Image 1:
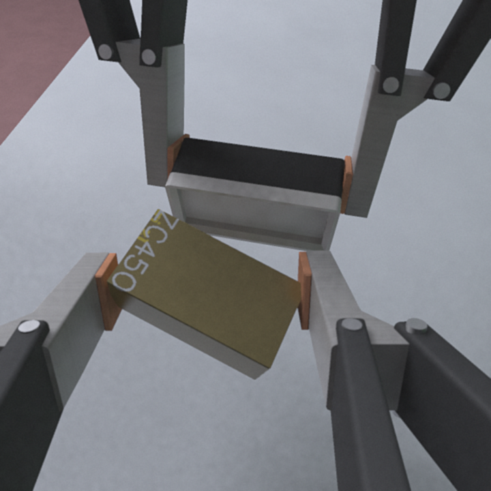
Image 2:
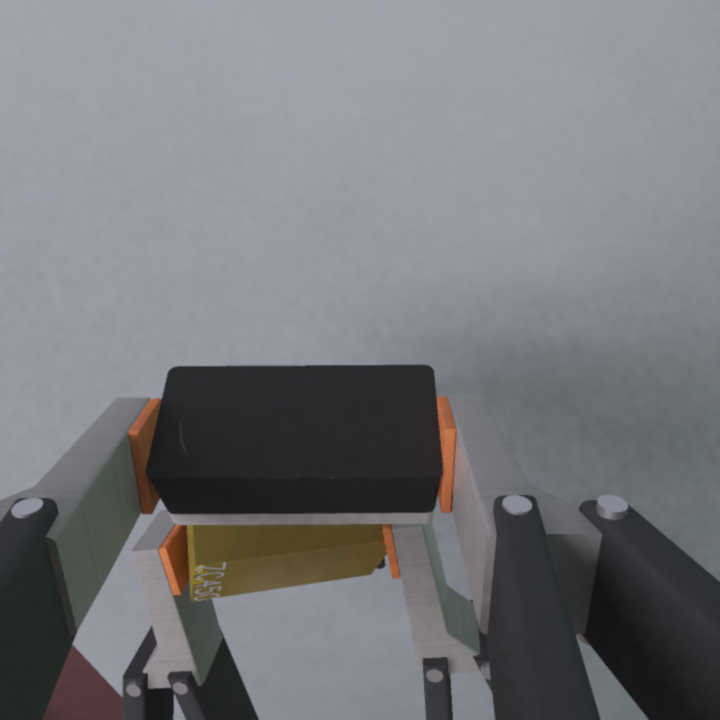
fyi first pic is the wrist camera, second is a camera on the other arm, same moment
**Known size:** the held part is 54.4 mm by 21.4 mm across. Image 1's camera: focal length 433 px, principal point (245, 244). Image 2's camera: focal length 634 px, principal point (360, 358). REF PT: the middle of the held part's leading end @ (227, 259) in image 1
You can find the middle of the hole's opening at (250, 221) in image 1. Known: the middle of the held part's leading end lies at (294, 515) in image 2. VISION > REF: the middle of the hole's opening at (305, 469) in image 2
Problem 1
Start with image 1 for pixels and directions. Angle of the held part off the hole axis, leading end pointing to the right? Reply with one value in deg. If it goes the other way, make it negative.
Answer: 14
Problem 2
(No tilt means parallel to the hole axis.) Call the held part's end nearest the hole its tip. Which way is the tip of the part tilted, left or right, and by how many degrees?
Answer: Right, 14 degrees
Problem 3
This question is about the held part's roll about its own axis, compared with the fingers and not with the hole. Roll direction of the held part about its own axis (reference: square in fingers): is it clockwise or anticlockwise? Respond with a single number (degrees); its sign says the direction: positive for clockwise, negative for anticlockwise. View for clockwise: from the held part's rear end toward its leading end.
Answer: 12
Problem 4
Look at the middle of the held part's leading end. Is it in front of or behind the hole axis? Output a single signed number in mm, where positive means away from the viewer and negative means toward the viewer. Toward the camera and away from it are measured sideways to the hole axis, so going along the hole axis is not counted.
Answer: -2.8
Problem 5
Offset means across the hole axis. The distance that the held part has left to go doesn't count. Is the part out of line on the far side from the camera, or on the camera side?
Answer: On the camera side, 2.8 mm.
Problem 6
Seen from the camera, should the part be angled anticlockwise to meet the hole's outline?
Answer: Yes
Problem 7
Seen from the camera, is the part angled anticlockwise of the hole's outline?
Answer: No
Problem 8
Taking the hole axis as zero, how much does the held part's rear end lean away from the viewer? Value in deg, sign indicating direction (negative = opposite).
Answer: 3
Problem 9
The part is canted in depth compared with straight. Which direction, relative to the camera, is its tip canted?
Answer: Toward the camera
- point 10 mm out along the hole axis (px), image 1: (245, 243)
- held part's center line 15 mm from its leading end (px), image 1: (207, 295)
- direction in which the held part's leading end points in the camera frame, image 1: [0.43, -0.78, 0.46]
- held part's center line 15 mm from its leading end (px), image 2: (286, 535)
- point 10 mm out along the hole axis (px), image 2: (308, 487)
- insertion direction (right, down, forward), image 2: [-0.01, -0.61, -0.79]
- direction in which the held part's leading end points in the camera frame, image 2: [0.23, -0.59, -0.77]
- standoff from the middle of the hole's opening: 19.6 mm
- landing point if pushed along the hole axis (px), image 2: (287, 482)
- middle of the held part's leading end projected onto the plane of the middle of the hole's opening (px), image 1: (239, 214)
